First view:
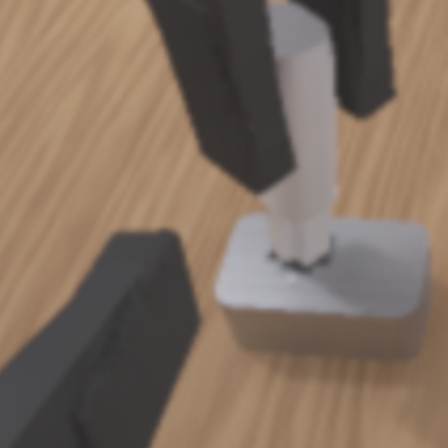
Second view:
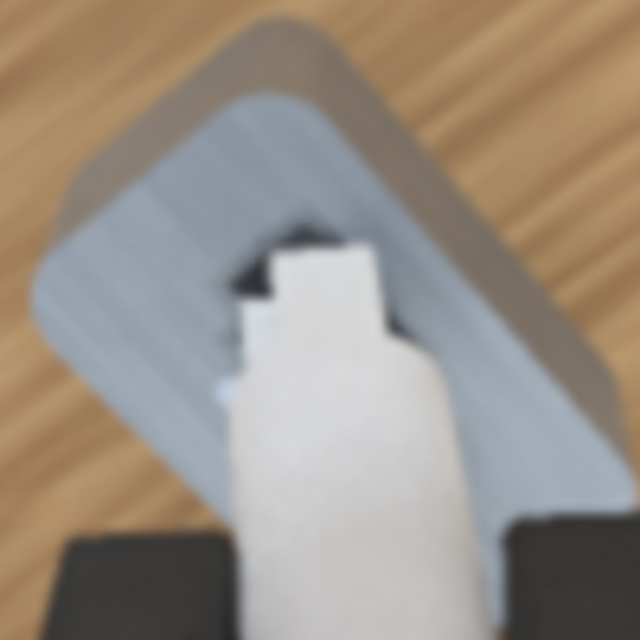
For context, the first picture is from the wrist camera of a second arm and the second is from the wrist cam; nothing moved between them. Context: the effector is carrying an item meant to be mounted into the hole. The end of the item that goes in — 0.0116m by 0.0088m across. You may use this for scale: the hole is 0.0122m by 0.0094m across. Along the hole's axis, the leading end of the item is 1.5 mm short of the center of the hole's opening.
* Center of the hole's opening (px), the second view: (325, 317)
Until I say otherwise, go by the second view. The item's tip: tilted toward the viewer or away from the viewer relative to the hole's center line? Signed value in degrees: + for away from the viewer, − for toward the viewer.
-3
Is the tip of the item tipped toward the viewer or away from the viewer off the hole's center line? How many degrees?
3 degrees toward
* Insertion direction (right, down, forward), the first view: [0.03, 0.60, 0.80]
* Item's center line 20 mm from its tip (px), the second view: (346, 484)
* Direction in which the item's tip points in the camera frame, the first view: [-0.08, 0.61, 0.79]
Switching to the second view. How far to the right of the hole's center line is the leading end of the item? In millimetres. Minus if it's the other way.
0.1
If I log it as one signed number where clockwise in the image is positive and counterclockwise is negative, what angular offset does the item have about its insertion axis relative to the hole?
37°
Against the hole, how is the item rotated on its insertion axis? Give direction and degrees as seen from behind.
Clockwise 37°
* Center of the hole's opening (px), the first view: (300, 247)
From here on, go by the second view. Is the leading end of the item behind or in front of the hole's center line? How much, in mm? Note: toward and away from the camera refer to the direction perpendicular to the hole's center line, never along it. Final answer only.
0.0 mm
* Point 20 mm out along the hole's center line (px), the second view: (314, 453)
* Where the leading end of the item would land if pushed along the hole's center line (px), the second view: (326, 317)
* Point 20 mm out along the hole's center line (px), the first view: (283, 181)
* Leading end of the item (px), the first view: (299, 243)
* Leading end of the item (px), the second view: (326, 327)
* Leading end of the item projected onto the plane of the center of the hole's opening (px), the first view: (300, 247)
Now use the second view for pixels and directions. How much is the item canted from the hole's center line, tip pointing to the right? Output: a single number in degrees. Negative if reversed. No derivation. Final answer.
-6
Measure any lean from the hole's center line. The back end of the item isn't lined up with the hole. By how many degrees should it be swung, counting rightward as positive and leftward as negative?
-6°
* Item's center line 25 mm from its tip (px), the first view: (292, 155)
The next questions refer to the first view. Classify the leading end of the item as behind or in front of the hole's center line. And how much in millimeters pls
0.0 mm
